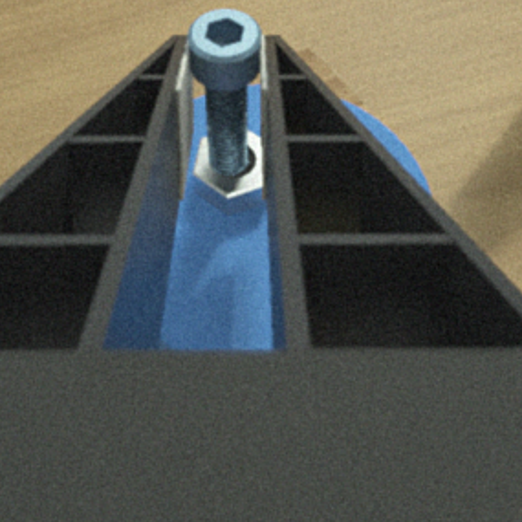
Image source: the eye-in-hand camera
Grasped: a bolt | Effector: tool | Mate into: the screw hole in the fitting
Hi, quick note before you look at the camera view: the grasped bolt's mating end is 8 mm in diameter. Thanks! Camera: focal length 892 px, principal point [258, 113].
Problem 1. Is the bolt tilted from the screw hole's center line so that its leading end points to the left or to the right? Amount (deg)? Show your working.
Leading end at [228, 160]
30 mm back along its center line: [225, 54]
If it were straight, that would be at [224, 60]
The difference has a component of 0.6 px to the right
At about 5.93 px/mm, that's 0.6 / 5.93 = 0.1 mm
Its upper end leans asin(0.1 / 30) = 0° that way
=> 0 degrees

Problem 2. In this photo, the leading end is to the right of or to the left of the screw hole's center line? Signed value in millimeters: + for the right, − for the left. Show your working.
Leading end at [228, 160], screw hole at [234, 159]
Gap along the axis ≈ 0.3 mm
Pushed straight in, it lands at [228, 161]
Its miss has a component of 6.2 px to the left
Scale that way ≈ 5.11 px/mm
Offset = 6.2 / 5.11 = 1.2 mm
=> -1.2

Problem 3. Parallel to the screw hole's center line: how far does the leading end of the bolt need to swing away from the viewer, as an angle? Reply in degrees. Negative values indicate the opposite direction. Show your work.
If it were straight, the bolt would be seen about 34° from end-on
It's seen about 37° from end-on
Its upper end leans 37 - 34 = 3° away from the viewer, so its leading end points toward the viewer
=> 3

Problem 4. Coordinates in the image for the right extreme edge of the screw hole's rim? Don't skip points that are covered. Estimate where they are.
[256, 158]

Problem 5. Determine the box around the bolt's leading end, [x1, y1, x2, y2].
[208, 144, 247, 176]

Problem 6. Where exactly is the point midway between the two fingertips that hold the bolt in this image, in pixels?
[226, 82]

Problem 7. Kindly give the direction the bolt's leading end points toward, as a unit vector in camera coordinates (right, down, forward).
[-0.01, 0.64, 0.77]

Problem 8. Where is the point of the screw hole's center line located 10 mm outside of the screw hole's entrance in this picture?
[233, 129]

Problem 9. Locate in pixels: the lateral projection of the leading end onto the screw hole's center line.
[234, 158]

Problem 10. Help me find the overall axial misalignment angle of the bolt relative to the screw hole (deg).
3 degrees
